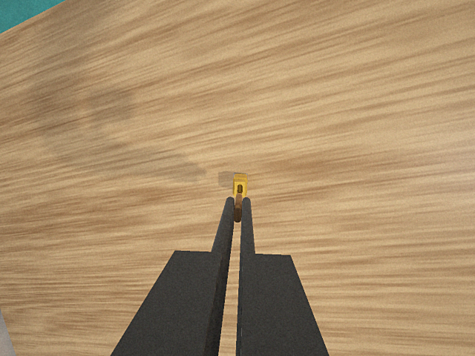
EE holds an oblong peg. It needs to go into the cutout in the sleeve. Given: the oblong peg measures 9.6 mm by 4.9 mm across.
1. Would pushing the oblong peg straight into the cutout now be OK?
No. Shift the oblong peg 2.3 mm down in the image. Then push it straight in.
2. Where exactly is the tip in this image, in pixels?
[239, 198]
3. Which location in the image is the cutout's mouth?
[239, 189]
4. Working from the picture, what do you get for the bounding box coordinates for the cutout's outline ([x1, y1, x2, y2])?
[236, 184, 242, 194]
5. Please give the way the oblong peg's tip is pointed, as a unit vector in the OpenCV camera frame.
[0.03, -0.18, 0.98]
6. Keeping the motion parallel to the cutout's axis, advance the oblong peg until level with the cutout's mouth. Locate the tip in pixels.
[240, 187]
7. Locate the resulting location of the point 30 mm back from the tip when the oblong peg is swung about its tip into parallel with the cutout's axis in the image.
[237, 210]
